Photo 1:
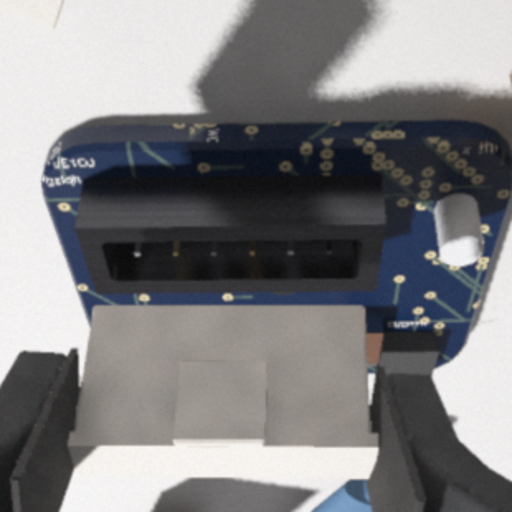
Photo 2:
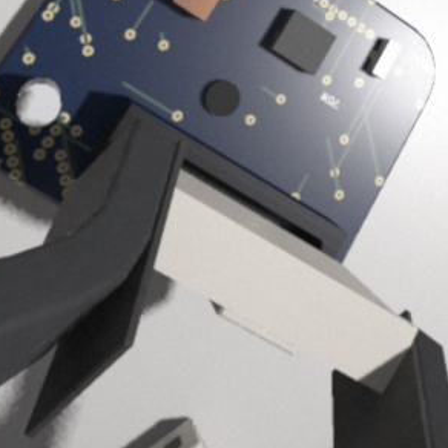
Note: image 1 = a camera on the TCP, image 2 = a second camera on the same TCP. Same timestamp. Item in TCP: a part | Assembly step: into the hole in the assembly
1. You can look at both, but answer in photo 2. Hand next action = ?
It's lined up and straight, so guide it straight in.
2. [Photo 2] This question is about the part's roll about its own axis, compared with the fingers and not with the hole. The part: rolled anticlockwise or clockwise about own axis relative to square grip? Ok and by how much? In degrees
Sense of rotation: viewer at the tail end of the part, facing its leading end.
6° anticlockwise
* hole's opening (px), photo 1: (232, 261)
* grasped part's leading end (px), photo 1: (229, 321)
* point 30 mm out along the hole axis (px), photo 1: (225, 429)
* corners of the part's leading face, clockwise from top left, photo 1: (92, 303), (365, 303), (360, 339), (104, 338)
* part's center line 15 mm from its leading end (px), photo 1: (225, 409)
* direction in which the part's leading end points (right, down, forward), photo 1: [0.02, -0.86, 0.51]
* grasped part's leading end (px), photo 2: (235, 235)
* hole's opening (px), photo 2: (220, 212)
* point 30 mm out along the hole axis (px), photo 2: (267, 275)
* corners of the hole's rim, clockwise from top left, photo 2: (137, 129), (325, 242), (299, 291), (105, 179)
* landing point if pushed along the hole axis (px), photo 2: (219, 213)
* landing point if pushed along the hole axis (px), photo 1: (232, 260)
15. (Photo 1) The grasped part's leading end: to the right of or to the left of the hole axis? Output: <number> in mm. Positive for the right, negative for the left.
0.0
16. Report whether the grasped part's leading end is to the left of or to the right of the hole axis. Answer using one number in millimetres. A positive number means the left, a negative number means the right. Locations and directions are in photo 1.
0.0
